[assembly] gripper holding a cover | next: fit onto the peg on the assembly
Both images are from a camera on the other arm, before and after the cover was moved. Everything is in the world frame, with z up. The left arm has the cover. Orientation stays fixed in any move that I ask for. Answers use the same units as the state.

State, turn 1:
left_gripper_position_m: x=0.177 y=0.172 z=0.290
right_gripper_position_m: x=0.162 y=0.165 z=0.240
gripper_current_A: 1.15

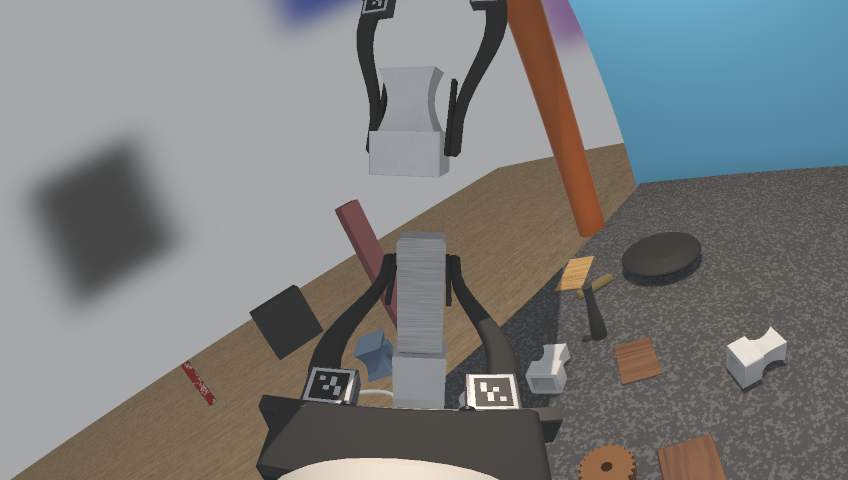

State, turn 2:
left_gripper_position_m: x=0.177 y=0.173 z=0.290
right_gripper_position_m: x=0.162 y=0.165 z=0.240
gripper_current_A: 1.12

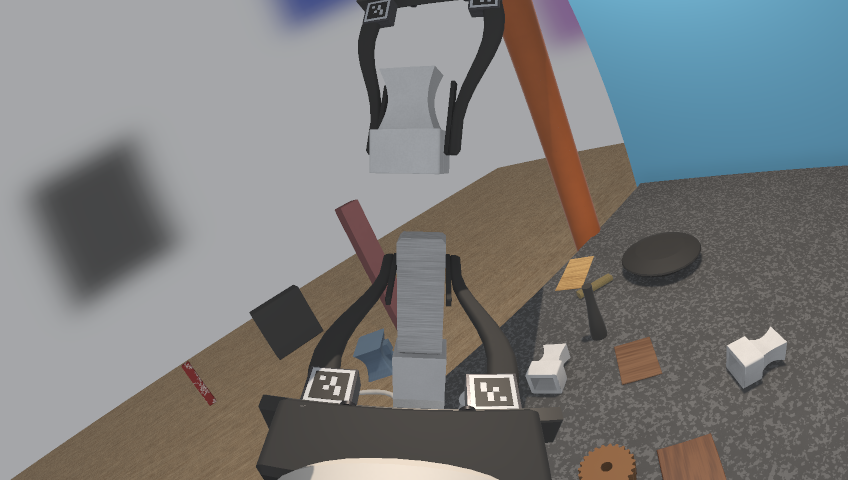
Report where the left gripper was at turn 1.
x=0.177 y=0.172 z=0.290
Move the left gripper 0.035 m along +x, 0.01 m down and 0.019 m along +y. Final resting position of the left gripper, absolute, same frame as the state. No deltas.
x=0.212 y=0.192 z=0.280
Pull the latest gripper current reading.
1.12 A
